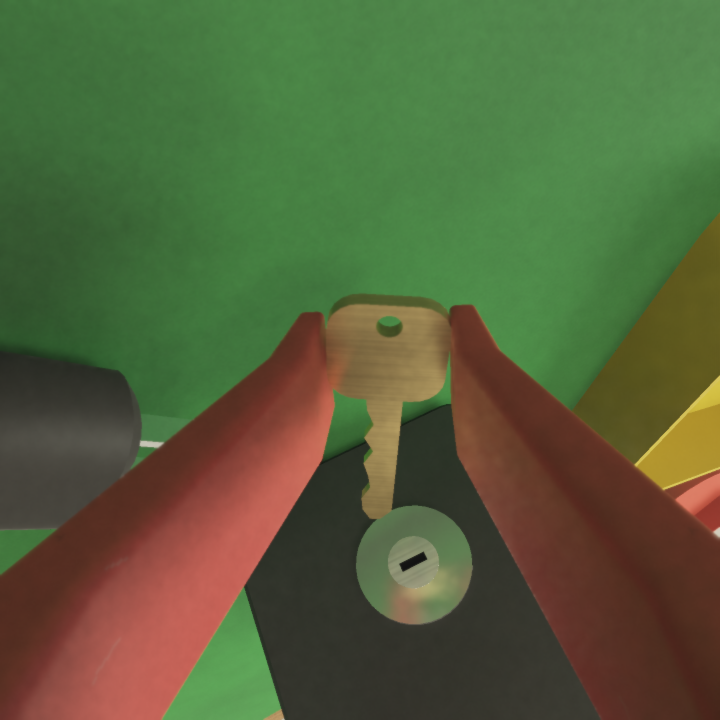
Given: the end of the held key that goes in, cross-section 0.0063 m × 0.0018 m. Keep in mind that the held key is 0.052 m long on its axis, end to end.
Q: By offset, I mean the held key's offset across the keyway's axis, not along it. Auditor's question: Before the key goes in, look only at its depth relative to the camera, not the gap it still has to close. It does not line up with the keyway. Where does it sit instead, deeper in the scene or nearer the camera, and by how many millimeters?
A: Deeper in the scene, 2.7 mm

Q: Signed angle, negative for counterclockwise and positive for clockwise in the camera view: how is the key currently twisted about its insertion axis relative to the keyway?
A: 25°

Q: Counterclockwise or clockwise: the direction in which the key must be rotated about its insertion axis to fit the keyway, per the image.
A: counterclockwise

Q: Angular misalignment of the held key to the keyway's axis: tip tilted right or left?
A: left

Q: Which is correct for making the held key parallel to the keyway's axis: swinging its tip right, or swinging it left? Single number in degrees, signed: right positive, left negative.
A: +16

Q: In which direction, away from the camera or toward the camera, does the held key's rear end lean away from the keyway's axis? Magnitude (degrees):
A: 12 degrees away
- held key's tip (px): (374, 515)
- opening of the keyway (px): (413, 561)
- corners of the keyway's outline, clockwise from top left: (398, 563), (423, 551), (427, 559), (402, 572)
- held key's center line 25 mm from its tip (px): (381, 429)
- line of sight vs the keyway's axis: 16 degrees
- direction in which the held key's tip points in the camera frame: [-0.03, 0.77, 0.64]
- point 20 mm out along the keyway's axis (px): (404, 535)
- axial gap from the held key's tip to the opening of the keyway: 30.3 mm
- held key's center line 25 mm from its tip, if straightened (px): (353, 464)
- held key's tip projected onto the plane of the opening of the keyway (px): (393, 557)
